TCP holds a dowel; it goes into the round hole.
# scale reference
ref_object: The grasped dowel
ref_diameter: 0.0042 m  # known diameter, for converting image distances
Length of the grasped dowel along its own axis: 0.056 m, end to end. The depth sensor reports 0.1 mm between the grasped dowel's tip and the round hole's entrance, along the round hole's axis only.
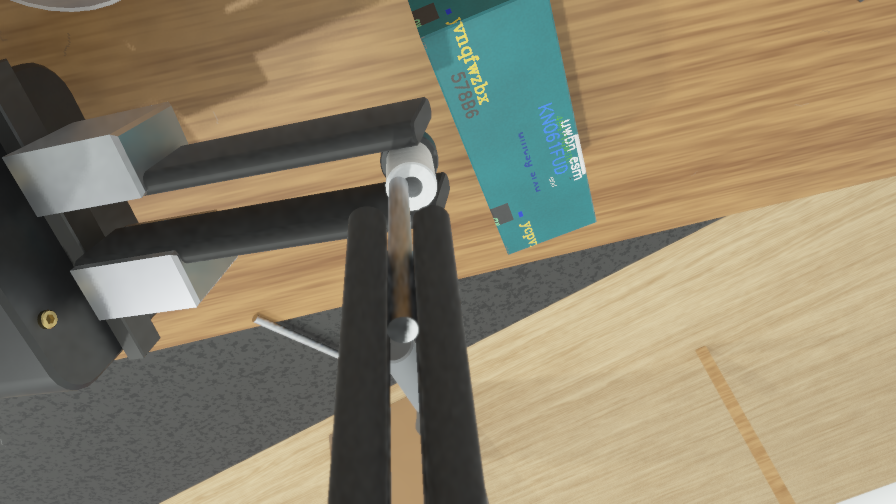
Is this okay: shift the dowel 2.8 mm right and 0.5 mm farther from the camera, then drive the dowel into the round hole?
Yes. It's already straight, so go ahead.
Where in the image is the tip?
[398, 185]
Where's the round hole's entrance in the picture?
[411, 187]
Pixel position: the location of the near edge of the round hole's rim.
[411, 176]
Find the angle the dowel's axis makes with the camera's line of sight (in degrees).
20°
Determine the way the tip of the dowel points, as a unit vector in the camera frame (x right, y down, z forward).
[-0.08, -0.44, 0.89]
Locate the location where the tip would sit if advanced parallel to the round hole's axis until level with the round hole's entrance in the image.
[398, 185]
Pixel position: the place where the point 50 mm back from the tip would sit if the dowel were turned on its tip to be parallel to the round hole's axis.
[401, 305]
